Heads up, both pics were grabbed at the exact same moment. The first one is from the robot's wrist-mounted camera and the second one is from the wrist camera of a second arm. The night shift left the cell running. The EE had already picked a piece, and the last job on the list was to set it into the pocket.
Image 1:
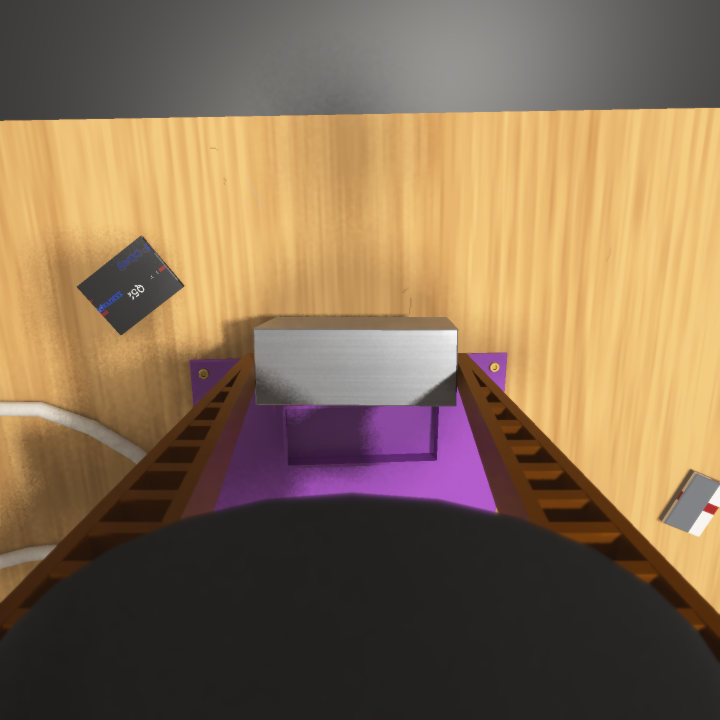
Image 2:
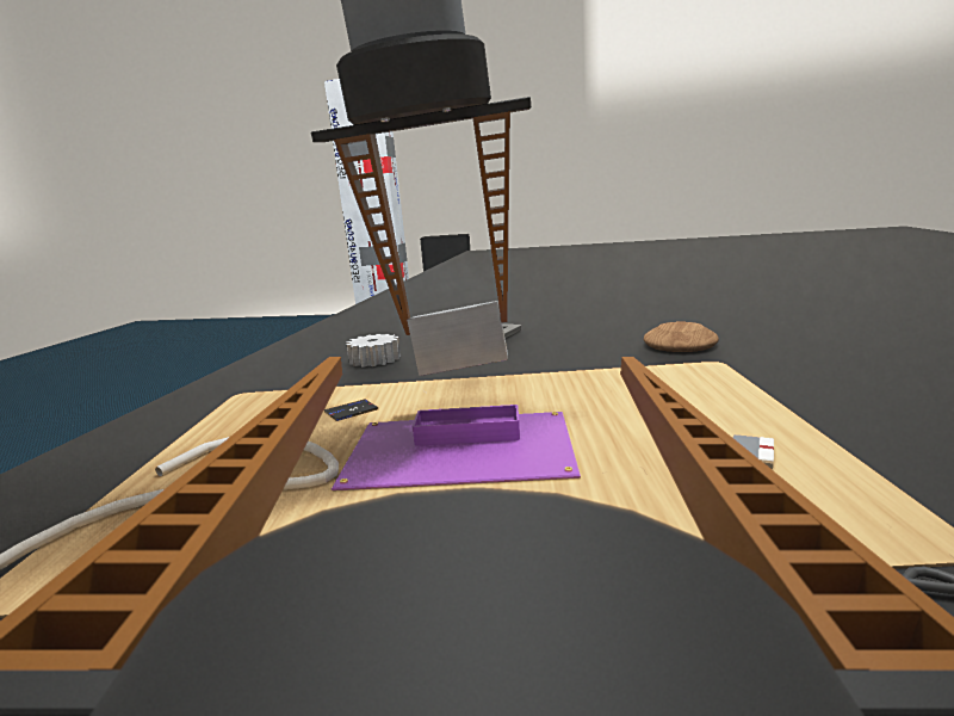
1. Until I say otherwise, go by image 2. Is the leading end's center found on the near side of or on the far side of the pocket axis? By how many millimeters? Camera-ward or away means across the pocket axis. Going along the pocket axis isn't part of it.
Far side, 41 mm
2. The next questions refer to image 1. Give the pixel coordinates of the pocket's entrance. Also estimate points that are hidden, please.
[362, 435]
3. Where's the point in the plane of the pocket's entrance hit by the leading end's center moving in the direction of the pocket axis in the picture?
[357, 335]
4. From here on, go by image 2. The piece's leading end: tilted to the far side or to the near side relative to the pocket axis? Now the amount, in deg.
Near side, 9°
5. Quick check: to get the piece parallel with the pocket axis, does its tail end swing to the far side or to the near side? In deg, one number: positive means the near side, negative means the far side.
9
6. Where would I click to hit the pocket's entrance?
[466, 415]
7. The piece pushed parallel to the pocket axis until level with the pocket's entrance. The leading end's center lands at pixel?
[467, 392]
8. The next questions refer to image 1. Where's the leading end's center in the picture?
[361, 349]
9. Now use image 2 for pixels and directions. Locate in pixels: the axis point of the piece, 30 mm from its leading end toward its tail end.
[455, 321]
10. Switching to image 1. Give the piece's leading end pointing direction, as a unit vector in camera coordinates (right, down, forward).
[0.05, -0.17, 0.98]
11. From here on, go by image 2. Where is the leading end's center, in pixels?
[464, 365]
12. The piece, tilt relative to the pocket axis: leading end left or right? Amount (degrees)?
Right, 6°
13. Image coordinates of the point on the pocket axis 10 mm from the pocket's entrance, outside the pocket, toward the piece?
[465, 399]
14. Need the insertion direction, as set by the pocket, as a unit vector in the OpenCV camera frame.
[0.07, 0.95, 0.29]
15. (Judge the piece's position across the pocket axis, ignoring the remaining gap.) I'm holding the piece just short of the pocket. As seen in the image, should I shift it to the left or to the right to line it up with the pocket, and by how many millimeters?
To the left, 2 mm
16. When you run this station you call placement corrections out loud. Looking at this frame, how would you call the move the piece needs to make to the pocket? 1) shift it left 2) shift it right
1
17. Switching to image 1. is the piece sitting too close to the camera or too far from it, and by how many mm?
too close to the camera, 41 mm
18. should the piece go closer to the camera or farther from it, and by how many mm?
farther from the camera, 41 mm
